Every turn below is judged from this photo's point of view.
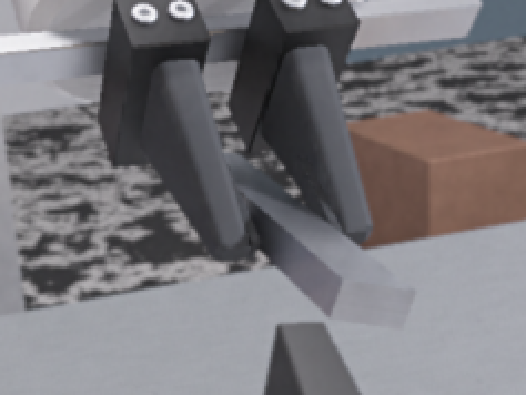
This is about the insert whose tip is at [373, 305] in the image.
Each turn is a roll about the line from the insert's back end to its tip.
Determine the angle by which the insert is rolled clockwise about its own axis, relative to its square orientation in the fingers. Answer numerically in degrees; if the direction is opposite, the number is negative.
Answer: 17
